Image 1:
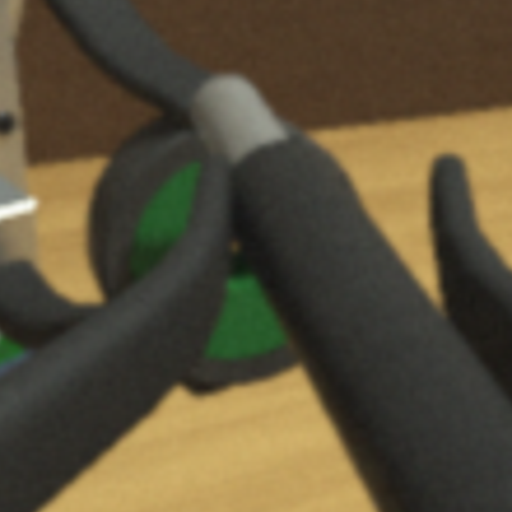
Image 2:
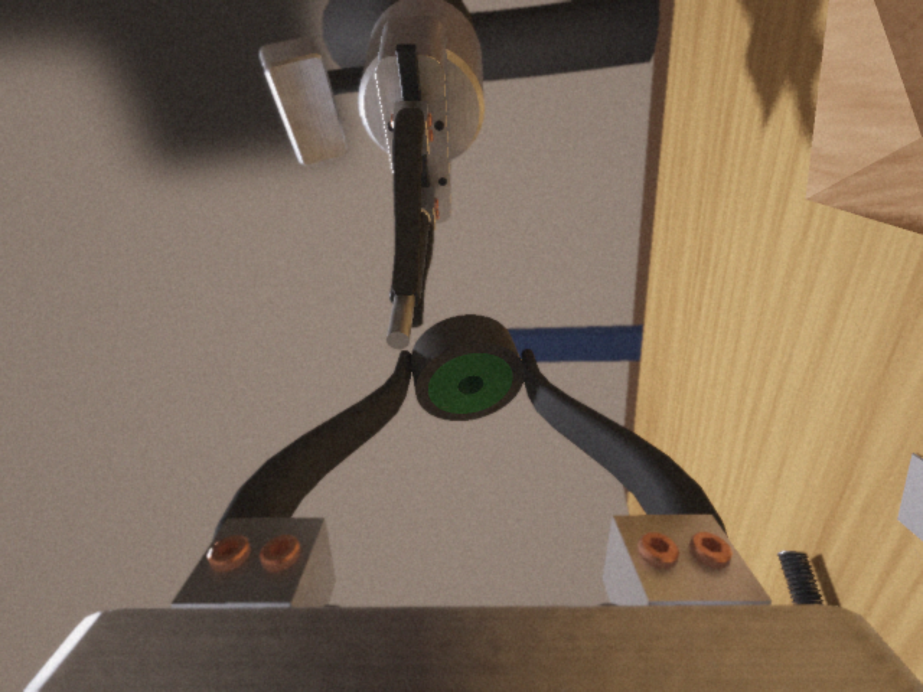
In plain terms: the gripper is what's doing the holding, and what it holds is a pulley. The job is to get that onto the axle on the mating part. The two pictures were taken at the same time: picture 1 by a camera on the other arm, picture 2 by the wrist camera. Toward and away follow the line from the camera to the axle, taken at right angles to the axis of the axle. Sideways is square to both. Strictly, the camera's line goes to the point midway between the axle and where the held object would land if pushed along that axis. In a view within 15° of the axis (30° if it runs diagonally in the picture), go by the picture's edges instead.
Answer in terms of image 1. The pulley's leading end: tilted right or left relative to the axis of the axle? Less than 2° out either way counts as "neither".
right
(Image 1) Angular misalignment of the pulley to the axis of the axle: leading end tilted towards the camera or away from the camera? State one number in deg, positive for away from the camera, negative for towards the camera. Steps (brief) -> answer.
Leading end at (238, 256)
10 mm back along its center line: (222, 238)
If it were straight, that would be at (222, 225)
The difference has a component of 10.5 px away from the camera
At about 6.23 px/mm, that's 10.5 / 6.23 = 1.7 mm
Its rear end leans asin(1.7 / 10) = 10° that way, so its leading end points towards the camera
So: -10
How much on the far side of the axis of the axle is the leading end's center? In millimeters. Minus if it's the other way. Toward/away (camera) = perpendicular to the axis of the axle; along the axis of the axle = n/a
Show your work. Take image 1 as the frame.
Image 1: leading end at (238, 256), axle at (225, 108)
Image 2: leading end at (462, 354), axle at (397, 340)
Let g be the gap along the axis, d the offset away from image 1's camera, and s the offset to the right in image 1
s ≈ -7.8 mm
In image 1 it looks -17.8 mm out along the axis: 0.41 g - 0.91 d - 0.05 s = -17.8
In image 2 it looks 1.2 mm out along the axis: 0.68 g + 0.15 d + 0.72 s = 1.2
Solving: g = 5.1 mm, d = 22.3 mm
So: 22.3
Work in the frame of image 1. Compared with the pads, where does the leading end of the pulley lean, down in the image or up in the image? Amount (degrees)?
Can't tell exactly from this view: probably between 52° up and 1° up. A closer look or another angle would help.
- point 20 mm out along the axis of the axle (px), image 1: (193, 57)
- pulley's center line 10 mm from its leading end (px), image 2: (467, 373)
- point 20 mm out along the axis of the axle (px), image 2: (391, 380)
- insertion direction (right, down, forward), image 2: [0.00, -0.68, 0.74]
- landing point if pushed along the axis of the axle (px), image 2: (462, 344)
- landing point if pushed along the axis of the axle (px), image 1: (248, 274)
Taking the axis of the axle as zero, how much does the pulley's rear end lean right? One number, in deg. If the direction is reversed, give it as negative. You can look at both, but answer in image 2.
11
